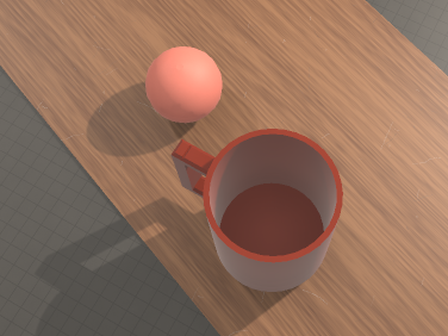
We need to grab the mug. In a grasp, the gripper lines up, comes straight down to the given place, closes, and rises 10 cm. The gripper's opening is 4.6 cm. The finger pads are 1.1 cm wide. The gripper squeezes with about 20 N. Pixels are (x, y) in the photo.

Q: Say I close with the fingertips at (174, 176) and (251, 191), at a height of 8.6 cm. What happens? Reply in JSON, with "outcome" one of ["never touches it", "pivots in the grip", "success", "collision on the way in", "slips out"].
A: {"outcome": "success"}
